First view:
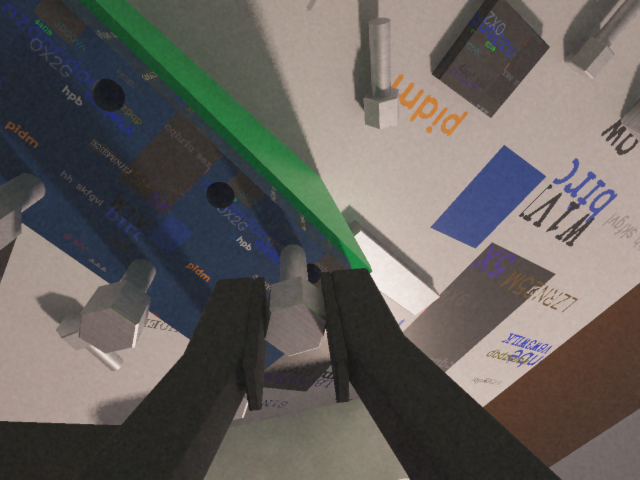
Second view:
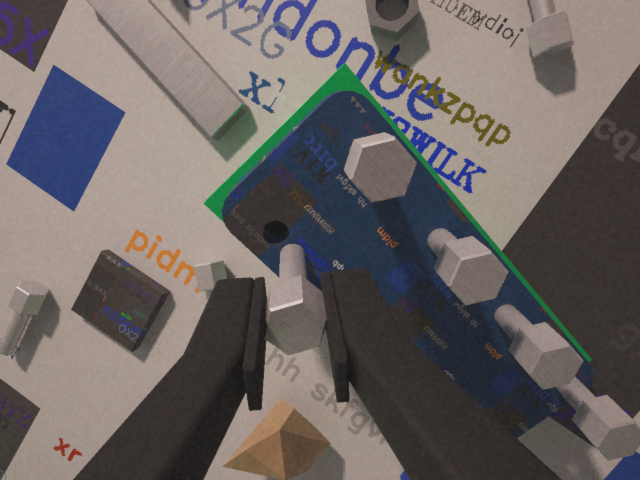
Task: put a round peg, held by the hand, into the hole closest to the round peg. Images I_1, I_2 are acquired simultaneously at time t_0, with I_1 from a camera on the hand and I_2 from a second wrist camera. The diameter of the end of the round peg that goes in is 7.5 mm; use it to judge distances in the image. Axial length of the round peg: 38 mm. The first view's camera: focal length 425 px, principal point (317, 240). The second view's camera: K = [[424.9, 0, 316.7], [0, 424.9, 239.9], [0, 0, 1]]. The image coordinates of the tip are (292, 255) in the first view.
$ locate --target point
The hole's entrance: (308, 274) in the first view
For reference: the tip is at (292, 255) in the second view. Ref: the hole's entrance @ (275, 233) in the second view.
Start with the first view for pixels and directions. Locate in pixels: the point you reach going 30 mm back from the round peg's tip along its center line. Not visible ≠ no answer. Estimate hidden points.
(294, 310)
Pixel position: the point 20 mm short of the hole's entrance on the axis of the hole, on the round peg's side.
(313, 313)
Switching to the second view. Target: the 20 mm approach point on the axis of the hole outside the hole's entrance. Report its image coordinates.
(273, 258)
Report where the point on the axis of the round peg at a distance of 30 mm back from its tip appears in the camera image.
(294, 309)
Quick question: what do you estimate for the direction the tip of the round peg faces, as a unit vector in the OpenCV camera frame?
[-0.07, -0.39, 0.92]
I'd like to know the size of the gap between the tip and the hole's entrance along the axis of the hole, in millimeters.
0 mm
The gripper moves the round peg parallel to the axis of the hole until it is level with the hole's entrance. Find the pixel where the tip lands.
(292, 254)
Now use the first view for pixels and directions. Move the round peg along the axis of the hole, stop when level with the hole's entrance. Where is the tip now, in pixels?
(292, 255)
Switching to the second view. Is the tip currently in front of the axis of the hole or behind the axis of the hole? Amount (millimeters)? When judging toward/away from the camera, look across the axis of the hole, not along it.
Behind, 7 mm
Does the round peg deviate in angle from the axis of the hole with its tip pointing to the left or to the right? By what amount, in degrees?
Left, 1°
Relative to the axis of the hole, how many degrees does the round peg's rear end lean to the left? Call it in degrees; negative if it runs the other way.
-1
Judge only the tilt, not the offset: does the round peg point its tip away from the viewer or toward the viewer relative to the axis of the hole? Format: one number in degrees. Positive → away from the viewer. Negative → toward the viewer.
-4
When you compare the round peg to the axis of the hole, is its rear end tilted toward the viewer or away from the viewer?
Away
